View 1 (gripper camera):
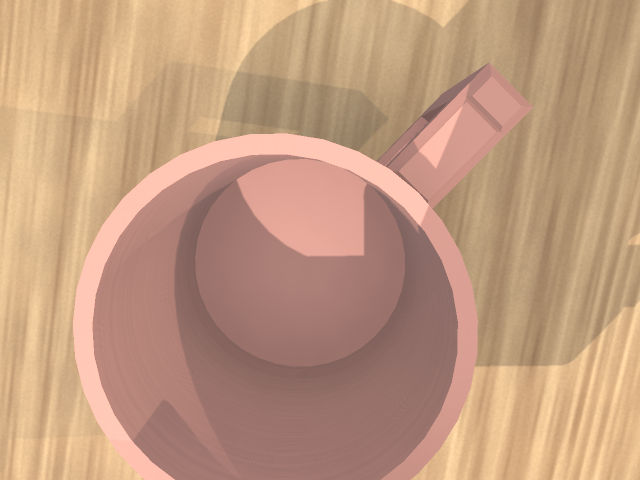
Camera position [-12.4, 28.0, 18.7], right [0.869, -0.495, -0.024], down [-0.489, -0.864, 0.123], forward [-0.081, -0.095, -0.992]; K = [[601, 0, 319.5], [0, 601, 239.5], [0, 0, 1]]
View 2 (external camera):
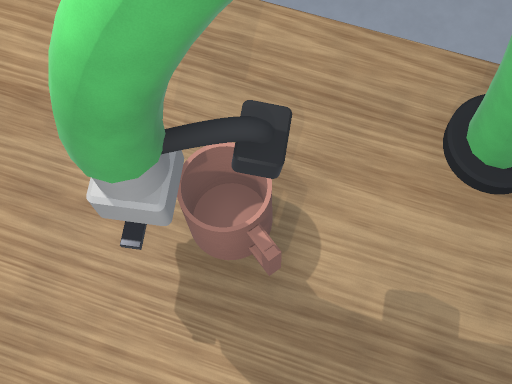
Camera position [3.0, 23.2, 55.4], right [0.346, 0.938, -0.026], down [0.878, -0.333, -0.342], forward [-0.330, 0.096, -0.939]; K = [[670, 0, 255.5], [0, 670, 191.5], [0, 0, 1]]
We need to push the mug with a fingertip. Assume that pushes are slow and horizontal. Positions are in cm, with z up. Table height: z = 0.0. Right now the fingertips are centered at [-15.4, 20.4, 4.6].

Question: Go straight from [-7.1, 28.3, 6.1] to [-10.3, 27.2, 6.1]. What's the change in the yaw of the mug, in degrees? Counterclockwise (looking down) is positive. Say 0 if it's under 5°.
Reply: 0
